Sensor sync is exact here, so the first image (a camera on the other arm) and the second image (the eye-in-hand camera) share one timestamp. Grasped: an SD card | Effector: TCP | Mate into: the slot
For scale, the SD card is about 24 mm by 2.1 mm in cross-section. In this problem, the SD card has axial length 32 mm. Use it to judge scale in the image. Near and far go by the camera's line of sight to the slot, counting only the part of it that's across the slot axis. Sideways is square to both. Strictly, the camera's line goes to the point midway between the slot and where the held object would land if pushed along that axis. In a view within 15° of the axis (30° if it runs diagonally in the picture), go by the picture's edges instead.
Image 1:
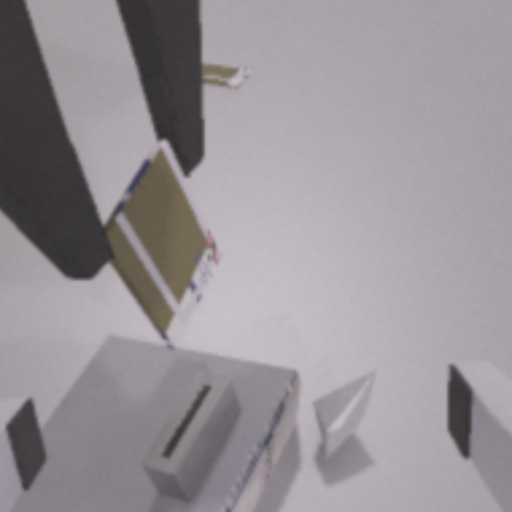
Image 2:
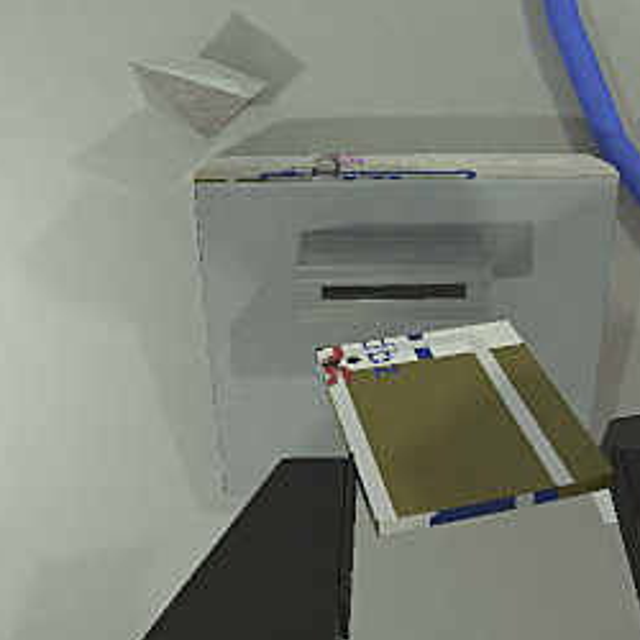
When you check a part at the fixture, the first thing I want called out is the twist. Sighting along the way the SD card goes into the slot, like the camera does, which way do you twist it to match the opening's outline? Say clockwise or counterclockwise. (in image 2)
clockwise

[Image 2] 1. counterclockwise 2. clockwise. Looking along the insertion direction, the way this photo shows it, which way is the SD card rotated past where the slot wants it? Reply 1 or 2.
1

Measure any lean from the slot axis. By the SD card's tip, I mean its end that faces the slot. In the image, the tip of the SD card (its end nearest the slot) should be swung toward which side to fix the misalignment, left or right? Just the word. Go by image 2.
right

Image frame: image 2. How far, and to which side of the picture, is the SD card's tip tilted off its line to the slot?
11° to the left

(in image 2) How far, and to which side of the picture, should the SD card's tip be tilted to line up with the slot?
11° to the right

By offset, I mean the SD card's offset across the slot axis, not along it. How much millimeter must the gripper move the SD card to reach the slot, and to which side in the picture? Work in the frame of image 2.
1.9 mm to the left

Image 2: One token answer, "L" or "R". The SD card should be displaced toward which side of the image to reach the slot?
L

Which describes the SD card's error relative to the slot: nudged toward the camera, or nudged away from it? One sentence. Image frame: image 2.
It's nudged toward the camera.
